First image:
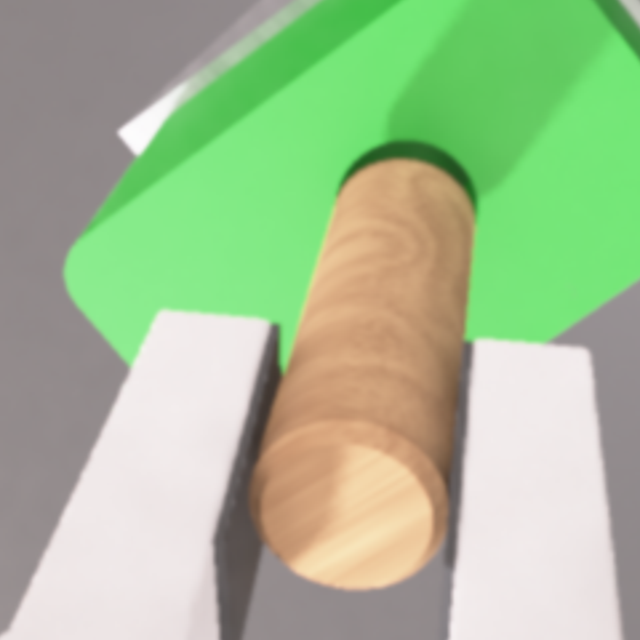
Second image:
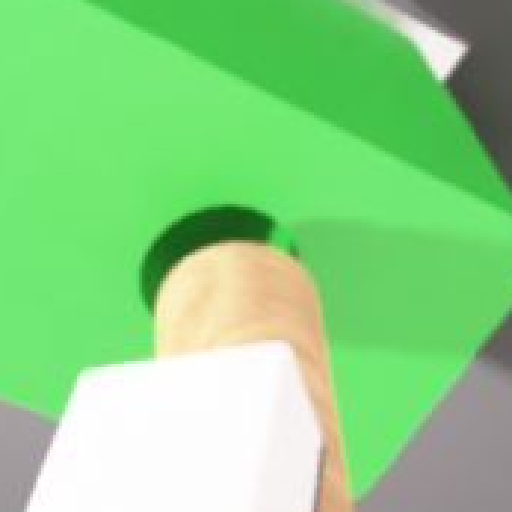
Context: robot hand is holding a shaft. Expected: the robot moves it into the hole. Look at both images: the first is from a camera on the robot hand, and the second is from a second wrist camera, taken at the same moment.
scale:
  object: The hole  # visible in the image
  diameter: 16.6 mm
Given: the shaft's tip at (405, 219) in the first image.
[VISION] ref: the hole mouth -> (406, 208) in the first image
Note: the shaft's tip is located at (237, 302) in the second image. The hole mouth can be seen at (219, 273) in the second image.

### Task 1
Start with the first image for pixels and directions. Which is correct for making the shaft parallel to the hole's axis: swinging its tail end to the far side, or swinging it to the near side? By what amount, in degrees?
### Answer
6° to the near side

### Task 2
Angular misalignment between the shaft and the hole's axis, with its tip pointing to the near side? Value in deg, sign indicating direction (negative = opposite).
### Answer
6

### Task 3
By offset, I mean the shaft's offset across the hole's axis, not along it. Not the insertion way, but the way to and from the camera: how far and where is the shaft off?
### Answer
0.9 mm too close to the camera

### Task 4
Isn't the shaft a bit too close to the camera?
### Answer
Yes

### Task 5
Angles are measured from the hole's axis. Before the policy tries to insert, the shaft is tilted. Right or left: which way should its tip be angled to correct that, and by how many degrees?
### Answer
Left, 2 degrees
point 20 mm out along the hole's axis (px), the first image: (396, 286)
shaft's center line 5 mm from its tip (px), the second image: (239, 334)
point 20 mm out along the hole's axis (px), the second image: (253, 402)
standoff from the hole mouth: 5.5 mm
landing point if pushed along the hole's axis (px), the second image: (228, 270)
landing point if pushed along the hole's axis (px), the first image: (407, 200)
